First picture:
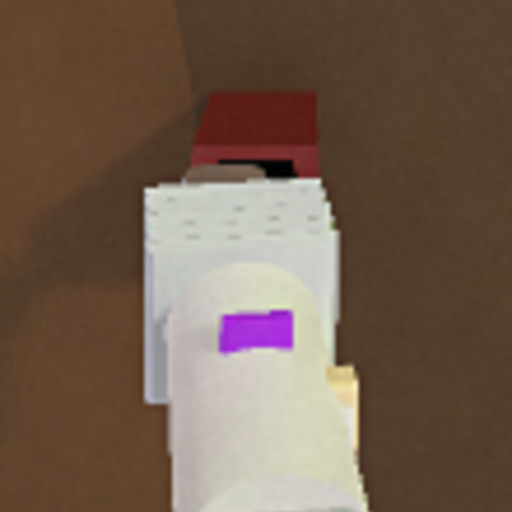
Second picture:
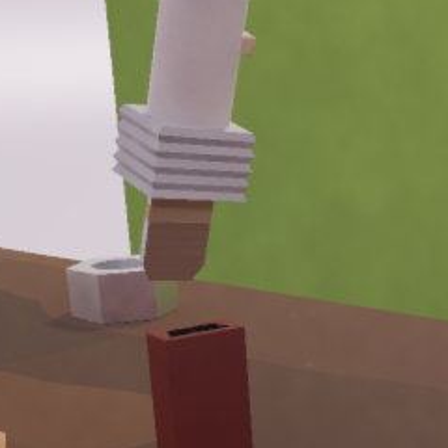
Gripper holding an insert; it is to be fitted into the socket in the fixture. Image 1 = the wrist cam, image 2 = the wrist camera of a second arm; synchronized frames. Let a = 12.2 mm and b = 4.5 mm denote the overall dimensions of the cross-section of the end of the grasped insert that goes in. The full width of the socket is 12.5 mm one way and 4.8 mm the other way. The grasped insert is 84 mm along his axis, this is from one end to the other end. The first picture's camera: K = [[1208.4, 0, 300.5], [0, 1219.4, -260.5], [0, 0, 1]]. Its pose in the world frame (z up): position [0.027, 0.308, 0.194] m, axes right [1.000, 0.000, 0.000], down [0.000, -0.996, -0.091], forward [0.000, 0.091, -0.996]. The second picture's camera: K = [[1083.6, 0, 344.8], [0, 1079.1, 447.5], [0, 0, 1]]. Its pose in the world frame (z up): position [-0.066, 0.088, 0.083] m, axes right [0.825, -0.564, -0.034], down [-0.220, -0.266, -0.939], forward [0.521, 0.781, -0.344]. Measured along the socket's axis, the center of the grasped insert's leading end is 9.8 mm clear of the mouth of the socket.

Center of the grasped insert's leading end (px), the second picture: (166, 277)
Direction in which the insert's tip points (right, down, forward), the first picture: [-0.14, -0.13, 0.98]
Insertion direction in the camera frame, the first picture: [0.00, 0.09, 1.00]
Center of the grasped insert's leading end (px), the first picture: (221, 177)
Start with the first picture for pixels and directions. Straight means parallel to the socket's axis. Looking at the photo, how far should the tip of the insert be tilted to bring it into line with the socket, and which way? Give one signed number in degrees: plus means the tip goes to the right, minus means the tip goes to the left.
8°
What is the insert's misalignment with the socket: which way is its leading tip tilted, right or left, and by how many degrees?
Left, 8 degrees
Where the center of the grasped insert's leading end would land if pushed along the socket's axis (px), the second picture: (171, 329)
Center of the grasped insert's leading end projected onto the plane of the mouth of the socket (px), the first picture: (226, 156)
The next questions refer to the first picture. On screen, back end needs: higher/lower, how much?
Higher, 13°
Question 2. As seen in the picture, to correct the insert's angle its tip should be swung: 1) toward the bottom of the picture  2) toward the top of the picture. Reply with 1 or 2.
1
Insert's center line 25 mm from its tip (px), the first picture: (239, 299)
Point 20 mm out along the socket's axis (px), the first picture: (248, 227)
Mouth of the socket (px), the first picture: (255, 179)
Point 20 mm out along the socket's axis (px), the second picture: (186, 221)
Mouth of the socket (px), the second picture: (195, 329)
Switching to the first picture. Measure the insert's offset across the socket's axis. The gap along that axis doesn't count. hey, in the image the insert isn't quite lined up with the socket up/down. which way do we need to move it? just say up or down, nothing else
down
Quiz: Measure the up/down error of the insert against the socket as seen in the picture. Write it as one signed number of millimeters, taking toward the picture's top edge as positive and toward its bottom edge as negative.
+2.8 mm
